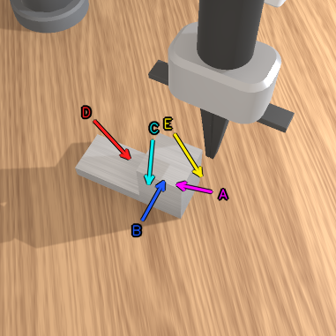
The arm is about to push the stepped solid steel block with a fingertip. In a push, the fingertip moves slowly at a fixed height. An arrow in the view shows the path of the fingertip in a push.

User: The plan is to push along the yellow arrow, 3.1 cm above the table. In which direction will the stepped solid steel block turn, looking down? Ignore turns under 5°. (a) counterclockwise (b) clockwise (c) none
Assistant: b
